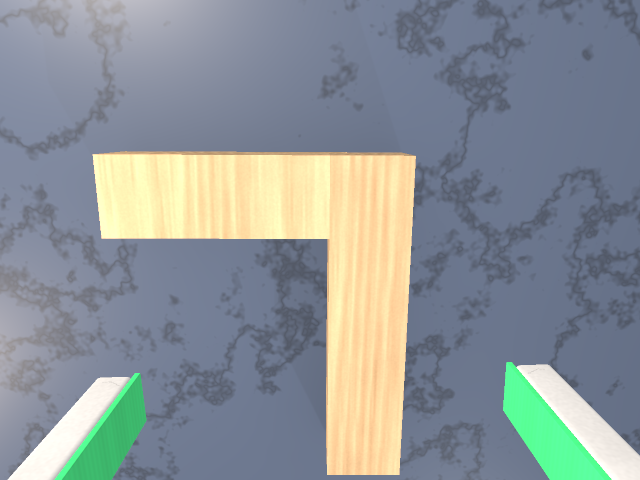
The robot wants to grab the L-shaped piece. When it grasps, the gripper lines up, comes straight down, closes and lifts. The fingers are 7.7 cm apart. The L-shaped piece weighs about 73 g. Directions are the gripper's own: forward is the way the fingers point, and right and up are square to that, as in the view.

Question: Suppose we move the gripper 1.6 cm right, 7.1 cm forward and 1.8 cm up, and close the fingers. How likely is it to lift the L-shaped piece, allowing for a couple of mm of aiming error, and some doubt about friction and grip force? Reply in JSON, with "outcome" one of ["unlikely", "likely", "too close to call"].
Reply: {"outcome": "too close to call"}

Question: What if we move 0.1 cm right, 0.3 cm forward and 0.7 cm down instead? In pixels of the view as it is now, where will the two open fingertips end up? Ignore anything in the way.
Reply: (156, 415) and (501, 405)

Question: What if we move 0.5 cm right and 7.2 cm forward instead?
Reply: (229, 286) and (440, 280)

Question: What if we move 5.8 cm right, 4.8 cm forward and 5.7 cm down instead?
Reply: (381, 460) and (604, 453)
